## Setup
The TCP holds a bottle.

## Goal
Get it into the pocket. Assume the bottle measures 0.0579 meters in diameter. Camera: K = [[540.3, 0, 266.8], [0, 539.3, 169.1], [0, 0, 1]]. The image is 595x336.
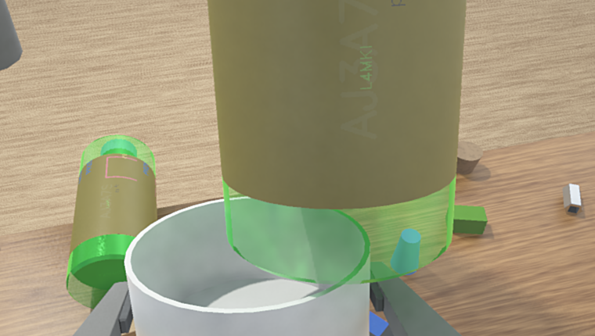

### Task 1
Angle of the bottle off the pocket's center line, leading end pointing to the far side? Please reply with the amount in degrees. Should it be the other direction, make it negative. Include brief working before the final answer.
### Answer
If it were straight, the bottle would be seen about 64° from end-on
It's seen about 65° from end-on
Its rear end leans 65 - 64 = 1° to the far side, so its leading end points to the near side
Answer: -1
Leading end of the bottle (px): (336, 232)
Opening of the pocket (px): (247, 242)
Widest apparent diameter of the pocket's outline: 234 px
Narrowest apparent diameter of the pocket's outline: 109 px
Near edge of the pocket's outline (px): (239, 308)
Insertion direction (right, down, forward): [0.05, 0.94, 0.34]
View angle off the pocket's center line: 63°
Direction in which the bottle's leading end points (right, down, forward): [0.05, 0.95, 0.31]
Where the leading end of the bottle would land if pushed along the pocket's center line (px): (336, 238)
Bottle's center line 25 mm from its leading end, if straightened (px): (335, 142)
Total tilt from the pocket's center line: 2°
